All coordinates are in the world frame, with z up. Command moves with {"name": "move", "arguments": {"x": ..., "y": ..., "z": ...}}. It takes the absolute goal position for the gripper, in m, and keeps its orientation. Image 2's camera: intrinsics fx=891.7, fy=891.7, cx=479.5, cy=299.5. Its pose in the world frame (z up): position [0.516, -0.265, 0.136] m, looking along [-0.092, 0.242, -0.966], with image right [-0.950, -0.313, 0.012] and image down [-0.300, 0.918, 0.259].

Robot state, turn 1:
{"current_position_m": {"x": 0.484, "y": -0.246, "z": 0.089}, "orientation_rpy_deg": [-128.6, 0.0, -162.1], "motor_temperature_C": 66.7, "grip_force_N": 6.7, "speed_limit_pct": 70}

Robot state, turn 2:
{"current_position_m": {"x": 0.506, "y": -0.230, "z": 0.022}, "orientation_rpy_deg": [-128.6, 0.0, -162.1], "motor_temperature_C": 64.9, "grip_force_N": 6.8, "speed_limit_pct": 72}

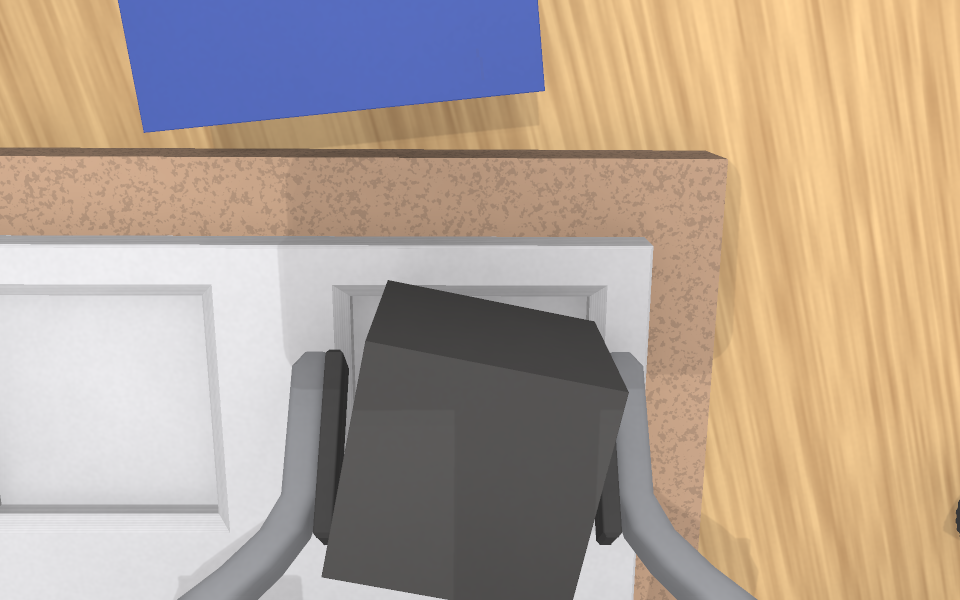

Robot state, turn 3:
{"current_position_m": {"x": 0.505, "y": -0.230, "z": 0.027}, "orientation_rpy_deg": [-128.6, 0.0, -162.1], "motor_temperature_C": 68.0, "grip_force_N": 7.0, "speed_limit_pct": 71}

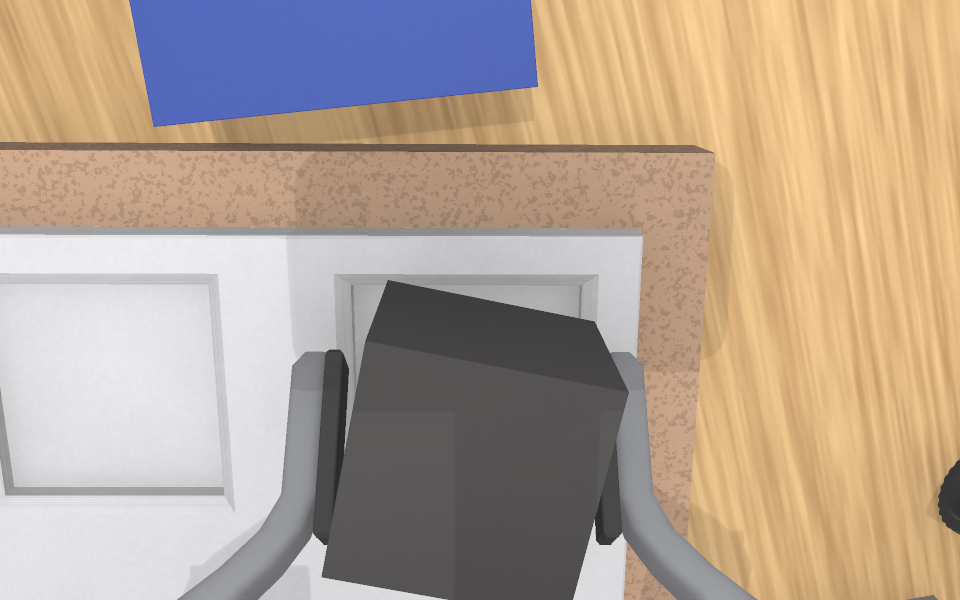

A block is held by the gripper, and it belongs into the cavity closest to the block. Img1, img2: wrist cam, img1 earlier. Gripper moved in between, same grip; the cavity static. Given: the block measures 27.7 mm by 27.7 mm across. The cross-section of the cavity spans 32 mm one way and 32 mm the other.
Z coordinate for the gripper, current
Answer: 0.027
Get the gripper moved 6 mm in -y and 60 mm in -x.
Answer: {"name": "move", "arguments": {"x": 0.445, "y": -0.236, "z": 0.027}}
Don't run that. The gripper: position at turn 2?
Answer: {"x": 0.506, "y": -0.230, "z": 0.022}
